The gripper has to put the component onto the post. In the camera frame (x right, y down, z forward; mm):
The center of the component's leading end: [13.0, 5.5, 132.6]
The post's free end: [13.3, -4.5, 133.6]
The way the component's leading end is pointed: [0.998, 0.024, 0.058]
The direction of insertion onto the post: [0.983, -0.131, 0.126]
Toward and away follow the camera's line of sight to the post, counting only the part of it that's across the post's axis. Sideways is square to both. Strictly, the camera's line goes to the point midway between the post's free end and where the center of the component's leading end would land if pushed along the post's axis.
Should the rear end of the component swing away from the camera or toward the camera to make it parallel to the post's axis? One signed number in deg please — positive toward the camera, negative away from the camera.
4
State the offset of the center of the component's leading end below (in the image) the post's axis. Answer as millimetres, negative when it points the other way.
9.9
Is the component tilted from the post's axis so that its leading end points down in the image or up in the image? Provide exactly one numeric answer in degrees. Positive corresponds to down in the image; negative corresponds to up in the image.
9
